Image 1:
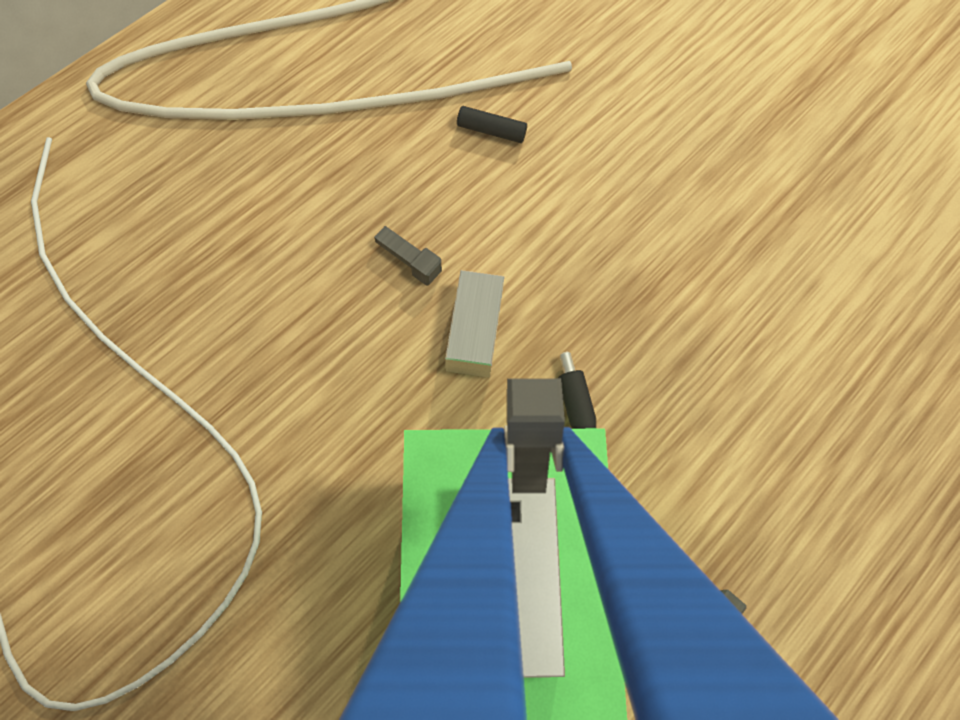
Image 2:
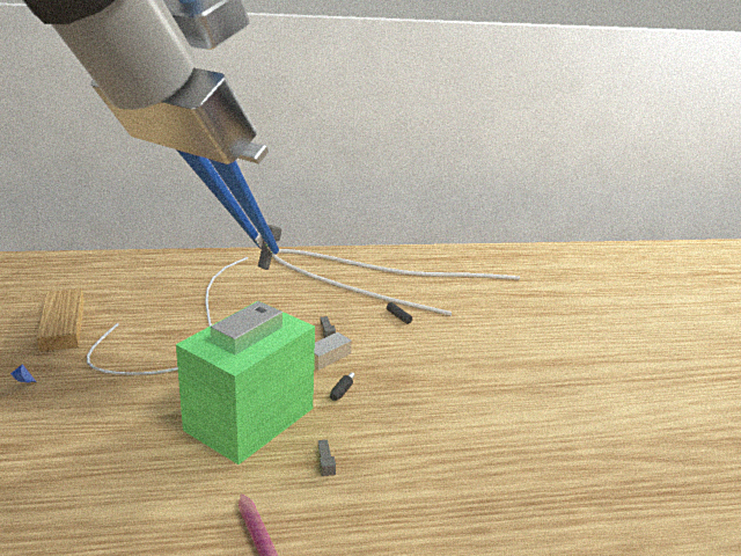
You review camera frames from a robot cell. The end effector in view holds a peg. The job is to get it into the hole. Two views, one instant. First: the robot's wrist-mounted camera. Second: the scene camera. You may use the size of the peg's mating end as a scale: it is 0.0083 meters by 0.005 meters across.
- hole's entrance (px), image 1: (504, 511)
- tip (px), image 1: (528, 485)
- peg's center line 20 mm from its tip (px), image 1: (532, 438)
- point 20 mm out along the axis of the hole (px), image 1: (508, 500)
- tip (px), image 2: (263, 268)
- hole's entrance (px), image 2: (260, 309)
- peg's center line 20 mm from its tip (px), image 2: (268, 244)
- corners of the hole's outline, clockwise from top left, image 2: (253, 309), (258, 306), (267, 310), (262, 313)
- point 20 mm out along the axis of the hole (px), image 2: (260, 288)
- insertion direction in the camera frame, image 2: [-0.06, 0.88, 0.46]
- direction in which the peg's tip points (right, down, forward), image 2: [-0.23, 0.96, 0.16]
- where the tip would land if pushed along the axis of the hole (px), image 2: (263, 311)
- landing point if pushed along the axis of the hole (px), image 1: (516, 511)

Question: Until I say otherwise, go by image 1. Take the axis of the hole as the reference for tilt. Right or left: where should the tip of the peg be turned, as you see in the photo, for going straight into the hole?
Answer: left

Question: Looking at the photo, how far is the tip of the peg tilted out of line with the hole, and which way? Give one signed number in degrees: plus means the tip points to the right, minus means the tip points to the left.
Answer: 2°

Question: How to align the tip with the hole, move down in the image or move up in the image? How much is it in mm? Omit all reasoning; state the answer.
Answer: 0.3 mm down

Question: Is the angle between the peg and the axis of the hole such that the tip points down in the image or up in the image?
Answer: down

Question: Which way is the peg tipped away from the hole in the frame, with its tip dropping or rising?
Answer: dropping
